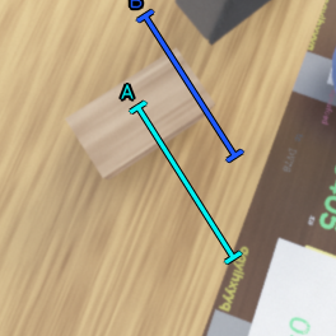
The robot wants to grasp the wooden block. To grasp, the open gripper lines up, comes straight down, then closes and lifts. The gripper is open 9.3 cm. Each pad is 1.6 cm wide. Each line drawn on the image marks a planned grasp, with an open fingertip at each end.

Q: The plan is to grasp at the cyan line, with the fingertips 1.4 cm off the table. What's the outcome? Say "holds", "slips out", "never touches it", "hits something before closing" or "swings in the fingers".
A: hits something before closing
